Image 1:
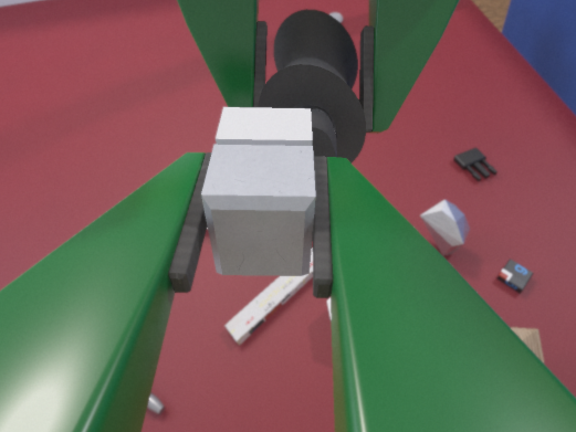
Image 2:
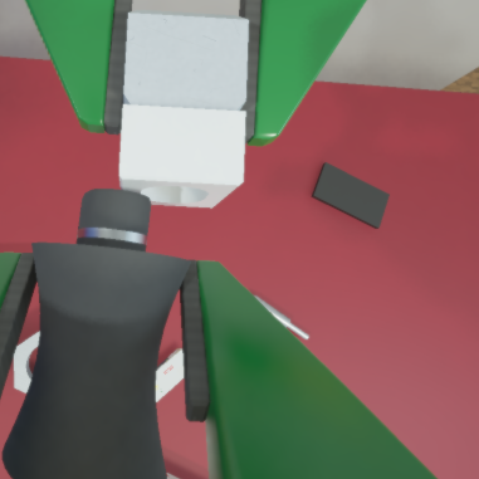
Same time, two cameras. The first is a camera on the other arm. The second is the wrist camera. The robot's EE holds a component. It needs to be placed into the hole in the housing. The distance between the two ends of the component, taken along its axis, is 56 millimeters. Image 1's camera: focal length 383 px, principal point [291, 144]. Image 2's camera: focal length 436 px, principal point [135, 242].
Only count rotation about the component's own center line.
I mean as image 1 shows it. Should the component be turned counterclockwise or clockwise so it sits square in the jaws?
Clockwise
